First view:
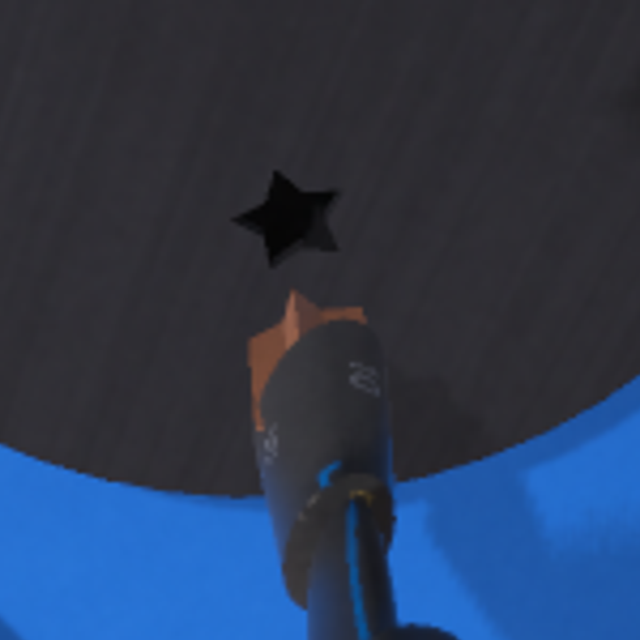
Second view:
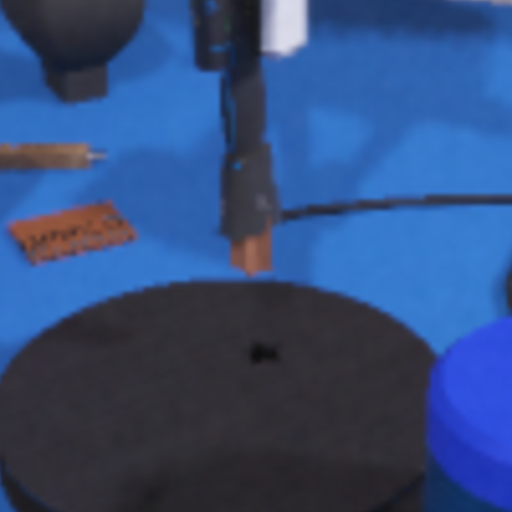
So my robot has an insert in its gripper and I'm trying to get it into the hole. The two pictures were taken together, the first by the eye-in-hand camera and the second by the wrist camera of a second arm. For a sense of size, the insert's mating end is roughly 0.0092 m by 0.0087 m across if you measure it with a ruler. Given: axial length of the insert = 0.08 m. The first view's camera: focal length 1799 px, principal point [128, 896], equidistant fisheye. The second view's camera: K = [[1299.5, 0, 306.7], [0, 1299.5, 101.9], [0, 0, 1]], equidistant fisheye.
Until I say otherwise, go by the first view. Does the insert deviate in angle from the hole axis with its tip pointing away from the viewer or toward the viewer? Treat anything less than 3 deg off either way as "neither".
away

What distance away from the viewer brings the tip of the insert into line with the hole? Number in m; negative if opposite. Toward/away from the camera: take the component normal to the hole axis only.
0.0026

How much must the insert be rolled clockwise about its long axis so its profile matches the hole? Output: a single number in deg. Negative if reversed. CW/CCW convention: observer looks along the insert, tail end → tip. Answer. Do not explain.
2

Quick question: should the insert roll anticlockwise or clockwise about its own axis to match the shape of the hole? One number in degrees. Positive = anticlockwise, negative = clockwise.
-2
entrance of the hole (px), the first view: [292, 220]
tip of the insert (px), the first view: [310, 337]
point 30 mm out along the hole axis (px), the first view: [320, 413]
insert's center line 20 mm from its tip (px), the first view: [329, 477]
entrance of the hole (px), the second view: [262, 352]
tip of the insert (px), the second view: [254, 266]
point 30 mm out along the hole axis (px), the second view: [259, 233]
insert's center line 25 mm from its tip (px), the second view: [247, 163]
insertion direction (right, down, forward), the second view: [0.01, 0.93, 0.37]
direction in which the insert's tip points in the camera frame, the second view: [0.03, 0.90, 0.44]
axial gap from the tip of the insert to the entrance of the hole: 0.0234 m
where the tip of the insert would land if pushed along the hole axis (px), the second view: [256, 358]
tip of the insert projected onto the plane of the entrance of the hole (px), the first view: [288, 195]

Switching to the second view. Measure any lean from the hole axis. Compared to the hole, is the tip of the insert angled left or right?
Right.

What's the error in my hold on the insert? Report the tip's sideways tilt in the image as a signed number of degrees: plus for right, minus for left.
2°
